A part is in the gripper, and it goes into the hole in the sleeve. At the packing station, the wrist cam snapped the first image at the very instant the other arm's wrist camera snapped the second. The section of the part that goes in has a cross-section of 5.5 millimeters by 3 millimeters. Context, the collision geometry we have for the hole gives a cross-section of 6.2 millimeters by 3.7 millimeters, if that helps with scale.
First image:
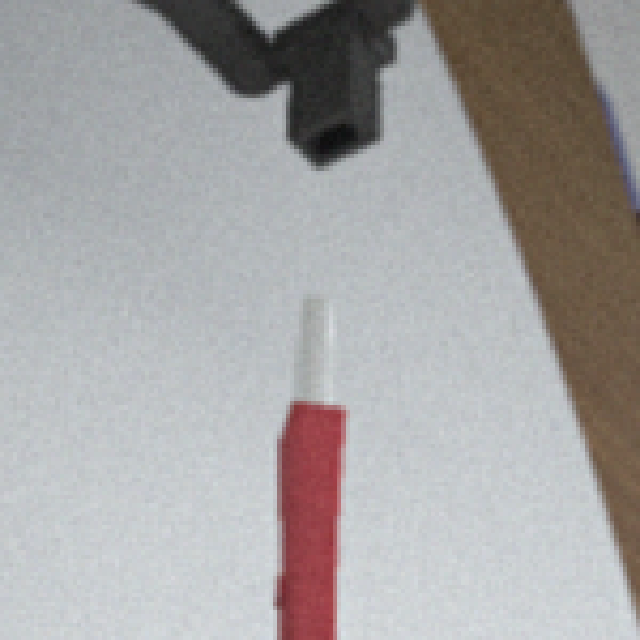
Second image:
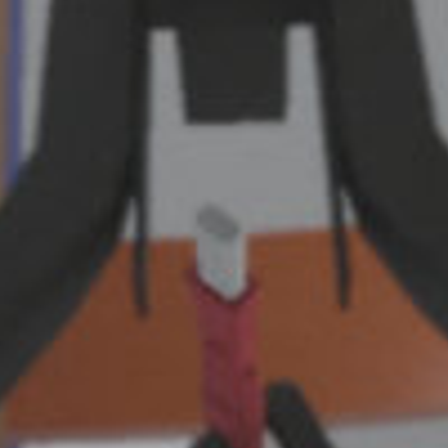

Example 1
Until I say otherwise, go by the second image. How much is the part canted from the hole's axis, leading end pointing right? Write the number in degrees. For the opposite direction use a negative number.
0

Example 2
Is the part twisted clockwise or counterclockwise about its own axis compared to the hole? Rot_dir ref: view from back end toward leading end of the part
Counterclockwise

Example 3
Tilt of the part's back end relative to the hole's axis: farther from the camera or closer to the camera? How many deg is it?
0°

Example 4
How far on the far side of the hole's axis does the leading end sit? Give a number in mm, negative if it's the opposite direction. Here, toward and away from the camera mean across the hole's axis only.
0.2
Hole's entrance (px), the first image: (333, 139)
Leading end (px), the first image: (313, 312)
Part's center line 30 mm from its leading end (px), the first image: (308, 547)
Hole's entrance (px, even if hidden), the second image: (234, 92)
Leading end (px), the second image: (218, 223)
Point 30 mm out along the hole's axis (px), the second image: (240, 231)
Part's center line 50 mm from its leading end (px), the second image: (229, 367)
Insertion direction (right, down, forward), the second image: [-0.02, -0.62, -0.78]
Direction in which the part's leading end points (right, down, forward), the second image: [-0.02, -0.62, -0.78]
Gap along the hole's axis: 28.0 mm
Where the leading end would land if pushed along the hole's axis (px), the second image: (208, 92)
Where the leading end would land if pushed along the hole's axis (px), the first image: (317, 148)
